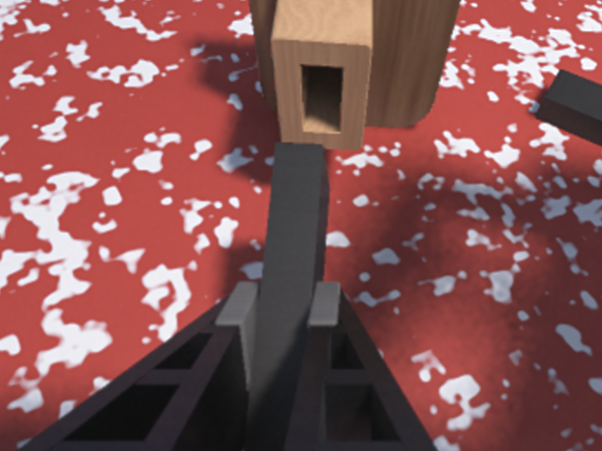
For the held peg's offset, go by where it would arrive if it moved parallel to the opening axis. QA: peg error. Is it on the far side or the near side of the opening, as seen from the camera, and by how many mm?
Near side, 4 mm
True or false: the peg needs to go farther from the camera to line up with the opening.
True
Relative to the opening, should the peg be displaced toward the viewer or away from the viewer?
Away from the viewer
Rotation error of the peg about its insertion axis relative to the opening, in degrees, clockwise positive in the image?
-3.9
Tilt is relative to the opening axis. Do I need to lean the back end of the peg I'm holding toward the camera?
Yes.
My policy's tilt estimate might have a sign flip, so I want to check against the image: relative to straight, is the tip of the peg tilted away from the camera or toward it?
The tip is tilted toward the camera.
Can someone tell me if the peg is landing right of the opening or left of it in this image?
It's landing left of it.
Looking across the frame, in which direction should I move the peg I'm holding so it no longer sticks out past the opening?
To the right.
